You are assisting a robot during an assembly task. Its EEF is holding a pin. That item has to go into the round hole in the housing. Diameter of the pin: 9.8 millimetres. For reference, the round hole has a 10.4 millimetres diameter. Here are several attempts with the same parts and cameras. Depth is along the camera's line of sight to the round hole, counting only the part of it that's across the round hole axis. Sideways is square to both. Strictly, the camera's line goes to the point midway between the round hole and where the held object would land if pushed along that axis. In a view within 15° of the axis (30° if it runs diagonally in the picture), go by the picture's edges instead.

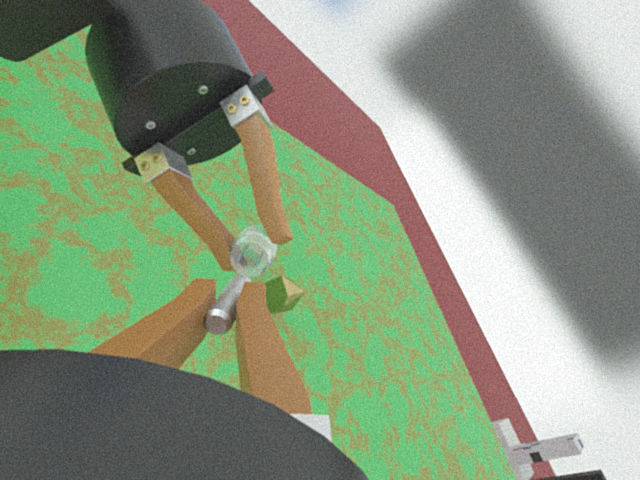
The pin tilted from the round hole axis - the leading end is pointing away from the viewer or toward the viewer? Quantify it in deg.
0 degrees
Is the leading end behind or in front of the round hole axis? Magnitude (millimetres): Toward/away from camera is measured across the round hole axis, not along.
5.0 mm behind
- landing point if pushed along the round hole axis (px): [248, 269]

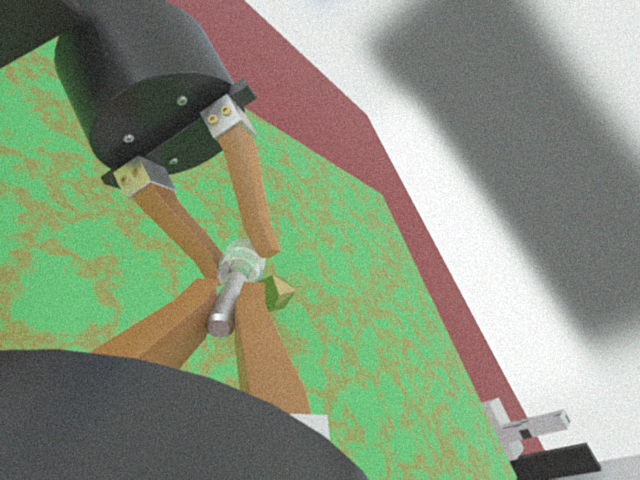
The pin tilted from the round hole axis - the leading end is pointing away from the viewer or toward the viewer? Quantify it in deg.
2 degrees toward
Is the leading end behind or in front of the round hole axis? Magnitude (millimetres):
3.6 mm in front
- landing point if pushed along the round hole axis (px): [241, 270]

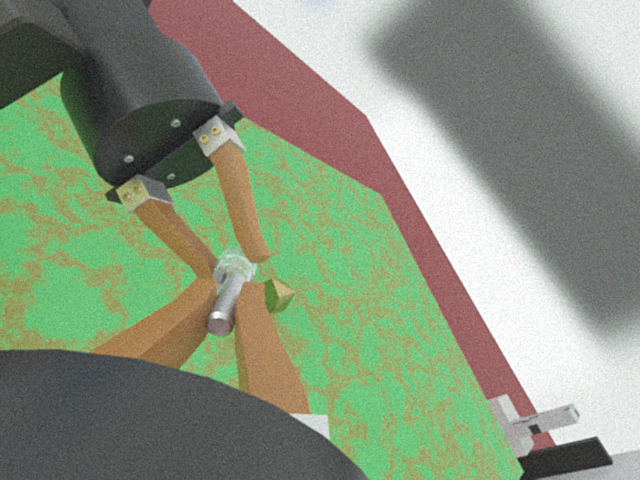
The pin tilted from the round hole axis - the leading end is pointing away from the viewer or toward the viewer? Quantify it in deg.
0 degrees
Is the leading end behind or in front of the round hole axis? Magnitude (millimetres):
14.0 mm in front
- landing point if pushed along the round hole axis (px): [246, 259]

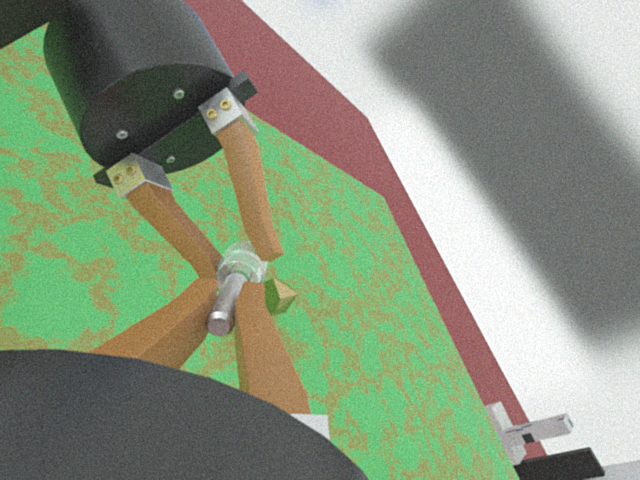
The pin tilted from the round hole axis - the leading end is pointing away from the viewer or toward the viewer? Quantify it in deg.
0 degrees
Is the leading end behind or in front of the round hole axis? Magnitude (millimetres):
0.0 mm
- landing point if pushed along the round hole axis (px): [237, 281]

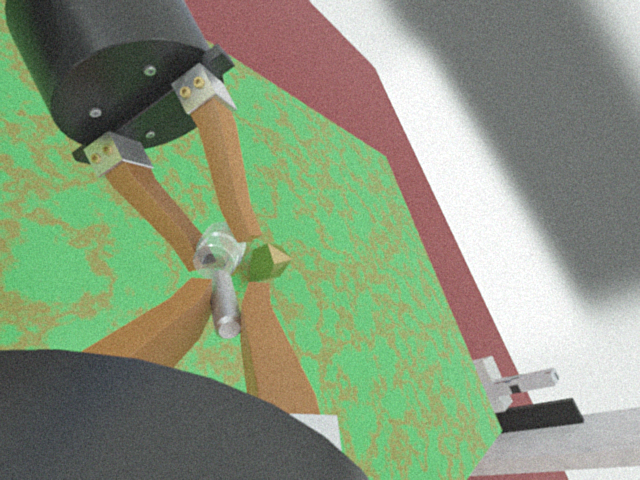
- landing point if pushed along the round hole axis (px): [224, 266]
